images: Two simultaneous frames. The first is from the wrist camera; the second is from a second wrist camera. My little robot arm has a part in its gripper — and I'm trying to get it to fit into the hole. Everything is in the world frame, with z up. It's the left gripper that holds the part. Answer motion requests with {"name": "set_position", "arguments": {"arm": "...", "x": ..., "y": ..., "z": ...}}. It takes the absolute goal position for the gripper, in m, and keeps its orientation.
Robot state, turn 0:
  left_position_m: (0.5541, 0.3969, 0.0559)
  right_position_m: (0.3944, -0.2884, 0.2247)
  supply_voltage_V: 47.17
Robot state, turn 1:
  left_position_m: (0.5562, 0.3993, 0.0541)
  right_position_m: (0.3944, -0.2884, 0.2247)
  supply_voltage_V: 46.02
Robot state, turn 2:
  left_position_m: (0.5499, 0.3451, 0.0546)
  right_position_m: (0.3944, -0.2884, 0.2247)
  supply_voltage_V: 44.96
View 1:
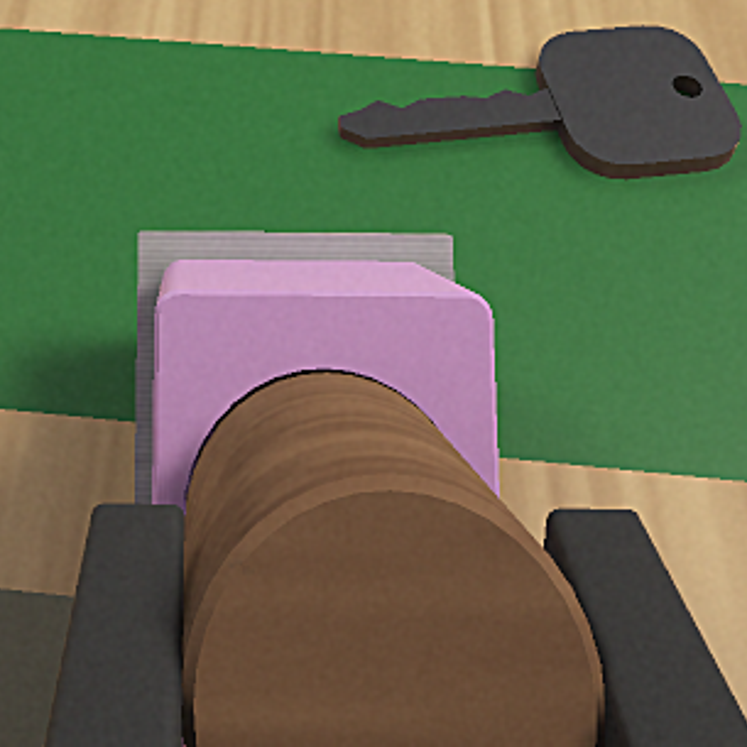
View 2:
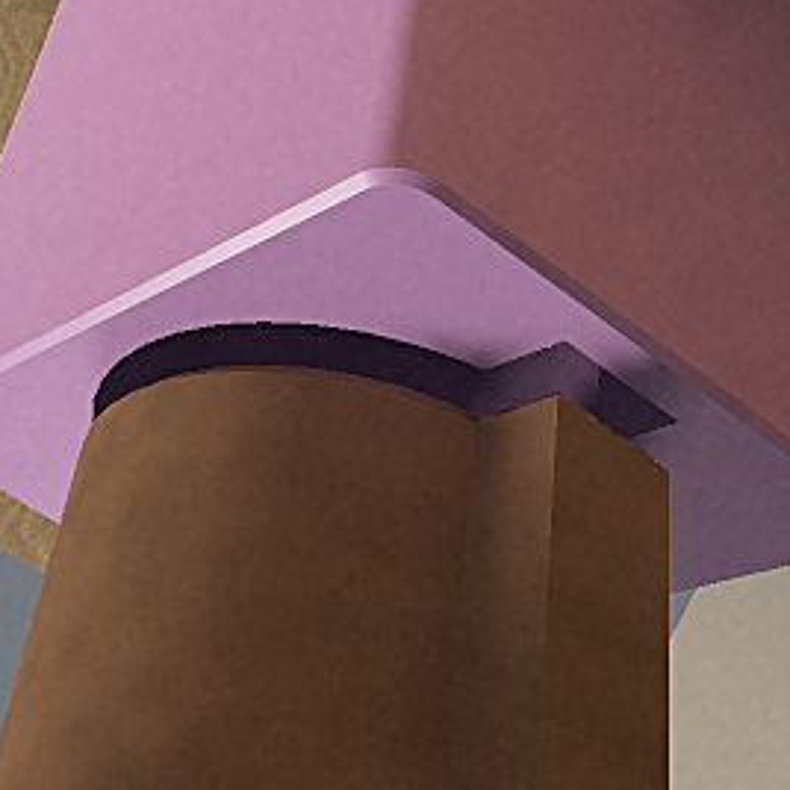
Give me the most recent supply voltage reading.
44.96 V

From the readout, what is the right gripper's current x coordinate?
0.3944 m

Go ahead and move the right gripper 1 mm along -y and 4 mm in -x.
{"name": "set_position", "arguments": {"arm": "right", "x": 0.3904, "y": -0.2894, "z": 0.2247}}
